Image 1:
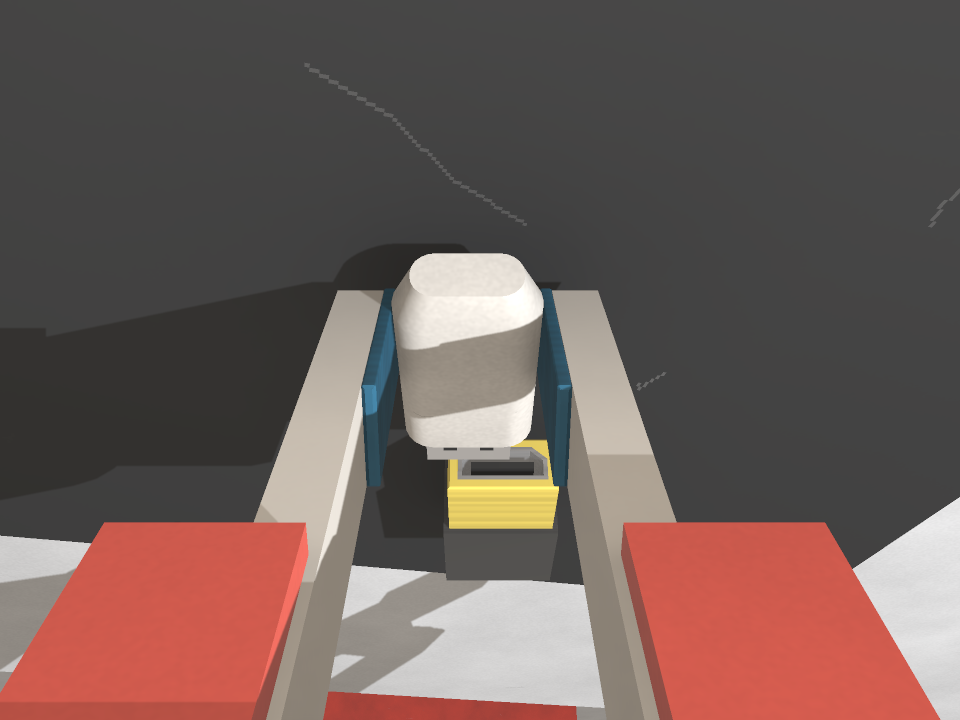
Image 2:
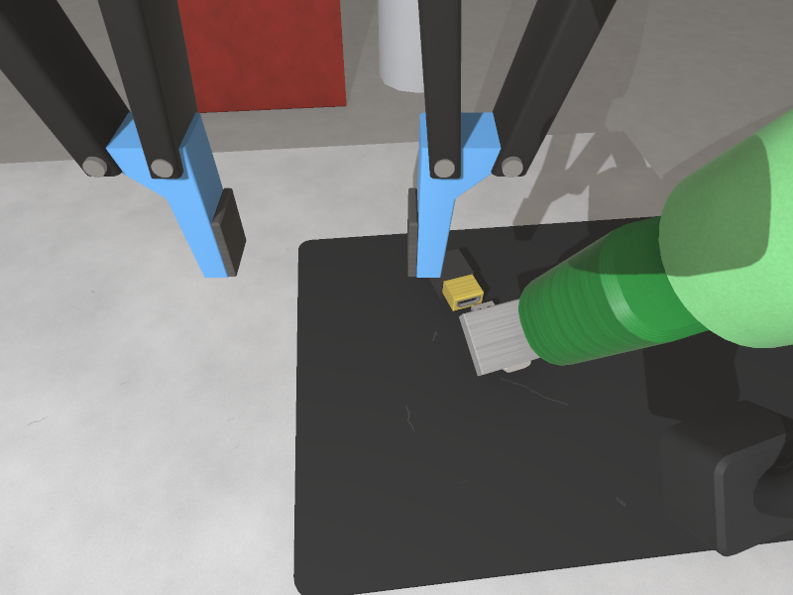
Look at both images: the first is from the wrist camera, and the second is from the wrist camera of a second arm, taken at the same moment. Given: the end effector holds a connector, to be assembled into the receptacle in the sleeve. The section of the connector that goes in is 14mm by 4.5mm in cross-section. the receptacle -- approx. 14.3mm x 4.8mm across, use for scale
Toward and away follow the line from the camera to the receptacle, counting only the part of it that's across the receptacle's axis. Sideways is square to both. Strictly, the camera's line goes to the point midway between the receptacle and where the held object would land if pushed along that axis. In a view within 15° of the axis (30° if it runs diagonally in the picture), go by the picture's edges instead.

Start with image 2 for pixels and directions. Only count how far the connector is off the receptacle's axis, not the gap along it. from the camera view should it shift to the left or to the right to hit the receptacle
to the left
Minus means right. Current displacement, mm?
-5.3 mm
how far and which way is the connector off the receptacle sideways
5.3 mm right
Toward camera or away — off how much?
2.8 mm away from the camera.
